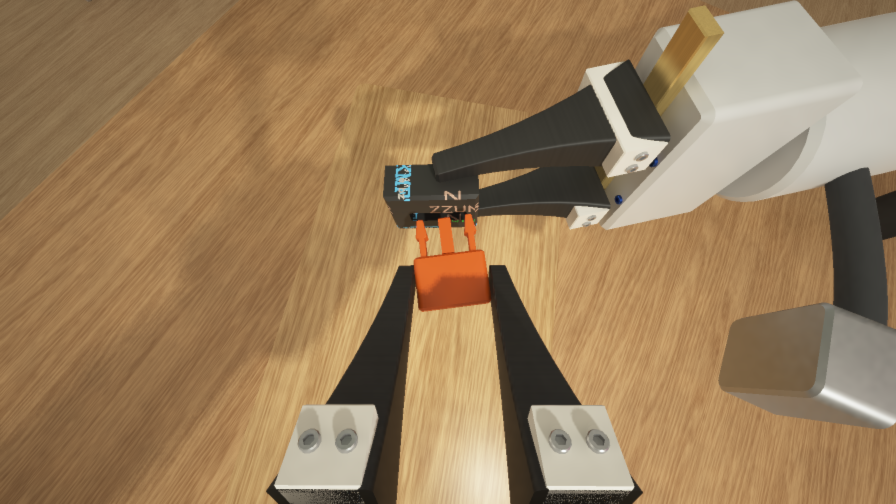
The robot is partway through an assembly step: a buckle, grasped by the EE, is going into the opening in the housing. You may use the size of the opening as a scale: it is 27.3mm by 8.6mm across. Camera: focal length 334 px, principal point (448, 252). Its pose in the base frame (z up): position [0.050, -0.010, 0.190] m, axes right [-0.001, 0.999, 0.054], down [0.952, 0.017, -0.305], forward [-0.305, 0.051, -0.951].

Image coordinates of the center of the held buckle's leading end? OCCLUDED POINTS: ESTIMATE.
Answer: (444, 220)
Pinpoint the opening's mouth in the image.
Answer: (438, 216)
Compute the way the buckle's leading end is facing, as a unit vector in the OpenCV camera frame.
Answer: [-0.13, -0.97, 0.21]
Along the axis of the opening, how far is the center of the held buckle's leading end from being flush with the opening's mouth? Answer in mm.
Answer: 6.7 mm
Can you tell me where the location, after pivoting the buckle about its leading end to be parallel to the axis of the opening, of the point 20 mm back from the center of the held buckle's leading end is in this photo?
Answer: (443, 263)
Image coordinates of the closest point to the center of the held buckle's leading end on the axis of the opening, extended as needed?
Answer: (438, 229)
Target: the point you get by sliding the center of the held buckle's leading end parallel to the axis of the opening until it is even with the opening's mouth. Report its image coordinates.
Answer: (444, 206)
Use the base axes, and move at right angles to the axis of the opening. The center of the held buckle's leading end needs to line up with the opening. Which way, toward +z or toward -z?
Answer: -z
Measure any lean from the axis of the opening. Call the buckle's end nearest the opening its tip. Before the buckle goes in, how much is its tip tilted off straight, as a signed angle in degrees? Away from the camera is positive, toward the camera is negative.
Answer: -7°
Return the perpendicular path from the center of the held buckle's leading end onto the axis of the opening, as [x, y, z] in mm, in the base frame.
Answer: [0.3, -2.2, -10.4]
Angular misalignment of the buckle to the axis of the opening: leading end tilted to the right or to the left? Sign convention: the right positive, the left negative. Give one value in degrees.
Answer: -7
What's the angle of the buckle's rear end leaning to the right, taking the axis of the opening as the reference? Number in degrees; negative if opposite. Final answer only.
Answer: 7
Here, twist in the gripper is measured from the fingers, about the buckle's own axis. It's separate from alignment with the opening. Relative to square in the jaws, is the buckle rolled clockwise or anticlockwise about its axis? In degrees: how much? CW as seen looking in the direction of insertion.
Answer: Anticlockwise, 1°
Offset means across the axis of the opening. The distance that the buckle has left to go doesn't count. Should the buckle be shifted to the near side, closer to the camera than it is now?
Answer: No
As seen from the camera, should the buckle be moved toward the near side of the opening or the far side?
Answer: far
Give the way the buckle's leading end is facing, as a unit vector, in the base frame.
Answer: [-0.99, -0.13, 0.09]
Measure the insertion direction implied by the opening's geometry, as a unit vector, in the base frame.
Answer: [-1.00, 0.00, -0.03]
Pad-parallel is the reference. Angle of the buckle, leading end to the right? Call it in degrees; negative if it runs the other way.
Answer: -7
